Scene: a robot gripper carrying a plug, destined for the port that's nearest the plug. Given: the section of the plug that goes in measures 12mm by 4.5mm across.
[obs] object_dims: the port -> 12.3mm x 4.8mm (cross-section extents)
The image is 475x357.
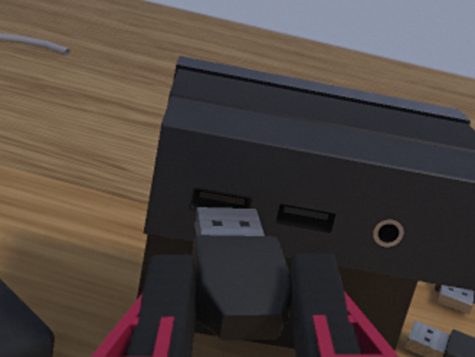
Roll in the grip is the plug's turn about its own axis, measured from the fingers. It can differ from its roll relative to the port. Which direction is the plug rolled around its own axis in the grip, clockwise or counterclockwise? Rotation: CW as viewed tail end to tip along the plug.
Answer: clockwise
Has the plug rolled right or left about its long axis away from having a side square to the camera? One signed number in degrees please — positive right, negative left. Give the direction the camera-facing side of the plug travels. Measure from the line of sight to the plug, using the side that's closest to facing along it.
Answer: +17.8
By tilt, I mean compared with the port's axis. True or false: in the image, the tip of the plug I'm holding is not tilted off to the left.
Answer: False
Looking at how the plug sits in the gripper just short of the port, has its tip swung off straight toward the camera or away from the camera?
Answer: Its tip has swung 6.4° toward the camera.
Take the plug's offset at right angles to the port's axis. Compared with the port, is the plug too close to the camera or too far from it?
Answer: Too close
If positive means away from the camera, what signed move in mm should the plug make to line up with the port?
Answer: +1.2 mm
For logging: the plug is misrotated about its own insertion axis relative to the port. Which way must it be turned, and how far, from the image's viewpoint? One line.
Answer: clockwise 4.2 degrees
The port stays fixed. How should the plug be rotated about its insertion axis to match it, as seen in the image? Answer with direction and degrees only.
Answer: clockwise 4.2 degrees
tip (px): (225, 217)
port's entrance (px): (221, 203)
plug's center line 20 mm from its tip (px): (240, 281)
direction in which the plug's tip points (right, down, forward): [-0.15, -0.44, 0.89]
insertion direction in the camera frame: [-0.01, -0.33, 0.94]
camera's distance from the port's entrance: 14.0 cm
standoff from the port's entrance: 8.7 mm
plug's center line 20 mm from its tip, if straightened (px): (223, 270)
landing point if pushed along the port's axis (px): (226, 198)
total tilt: 10.9°
